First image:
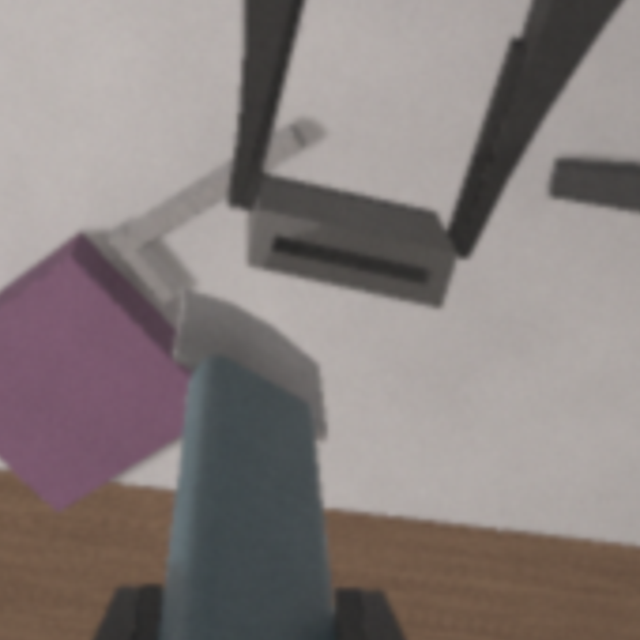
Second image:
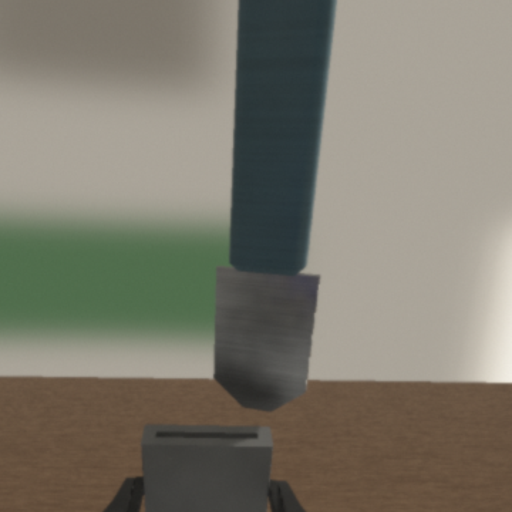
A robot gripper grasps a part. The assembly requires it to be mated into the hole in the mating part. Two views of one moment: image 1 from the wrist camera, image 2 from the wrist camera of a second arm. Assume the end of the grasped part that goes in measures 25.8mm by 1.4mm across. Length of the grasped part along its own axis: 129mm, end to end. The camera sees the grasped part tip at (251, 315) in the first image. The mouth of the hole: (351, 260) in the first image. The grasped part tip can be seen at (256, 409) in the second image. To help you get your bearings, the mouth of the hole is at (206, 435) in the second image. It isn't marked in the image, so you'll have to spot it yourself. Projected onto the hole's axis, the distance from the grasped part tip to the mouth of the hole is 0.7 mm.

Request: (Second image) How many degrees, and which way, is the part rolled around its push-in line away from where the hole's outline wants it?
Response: 18° clockwise.
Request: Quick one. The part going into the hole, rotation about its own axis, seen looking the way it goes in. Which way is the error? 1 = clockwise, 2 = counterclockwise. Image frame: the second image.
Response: 1
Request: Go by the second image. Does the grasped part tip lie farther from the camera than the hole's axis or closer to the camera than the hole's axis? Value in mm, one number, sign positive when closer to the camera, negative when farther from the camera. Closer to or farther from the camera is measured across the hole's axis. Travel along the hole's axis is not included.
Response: -13.8
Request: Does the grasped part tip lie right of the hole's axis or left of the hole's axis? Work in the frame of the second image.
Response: right
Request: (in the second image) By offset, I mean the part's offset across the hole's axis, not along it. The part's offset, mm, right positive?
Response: 13.4 mm
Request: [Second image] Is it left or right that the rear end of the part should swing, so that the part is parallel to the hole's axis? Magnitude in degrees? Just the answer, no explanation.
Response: 0°
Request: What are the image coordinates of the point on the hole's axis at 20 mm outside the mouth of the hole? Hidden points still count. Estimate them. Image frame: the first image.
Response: (358, 295)
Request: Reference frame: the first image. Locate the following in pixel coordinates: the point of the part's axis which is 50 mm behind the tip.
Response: (251, 424)
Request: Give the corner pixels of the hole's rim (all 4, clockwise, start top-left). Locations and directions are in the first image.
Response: (274, 234), (432, 269), (427, 285), (270, 250)
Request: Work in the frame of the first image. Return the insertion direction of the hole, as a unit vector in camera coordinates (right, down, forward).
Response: [0.07, -0.40, 0.91]
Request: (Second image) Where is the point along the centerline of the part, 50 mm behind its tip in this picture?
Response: (270, 226)
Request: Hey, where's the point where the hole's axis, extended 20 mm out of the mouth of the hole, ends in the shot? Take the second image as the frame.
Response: (207, 367)
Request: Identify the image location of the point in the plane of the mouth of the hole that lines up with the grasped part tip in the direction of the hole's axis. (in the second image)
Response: (256, 411)
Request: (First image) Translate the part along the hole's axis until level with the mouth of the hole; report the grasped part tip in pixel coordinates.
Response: (251, 314)
